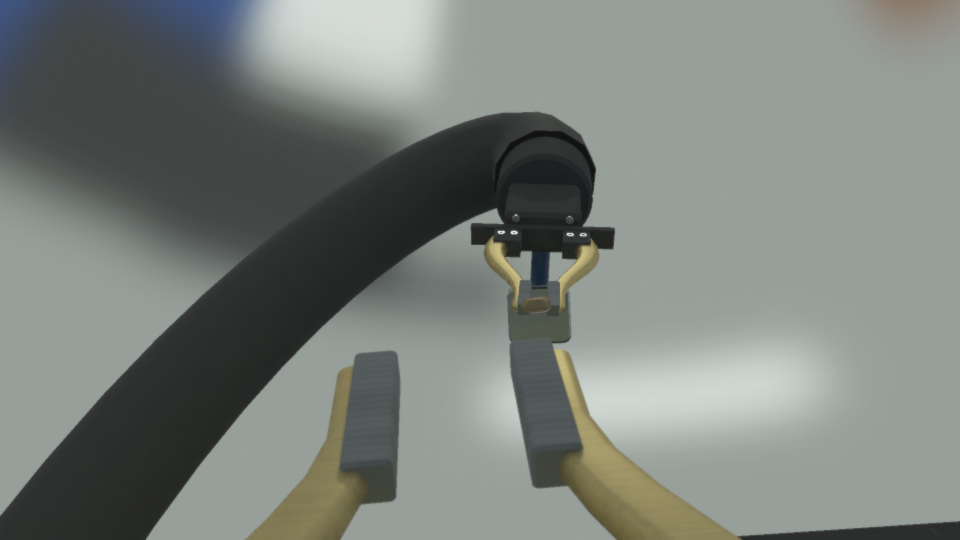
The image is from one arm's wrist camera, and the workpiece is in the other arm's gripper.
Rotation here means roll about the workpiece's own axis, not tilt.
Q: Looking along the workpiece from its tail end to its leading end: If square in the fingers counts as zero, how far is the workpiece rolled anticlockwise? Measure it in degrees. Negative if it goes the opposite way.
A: -9
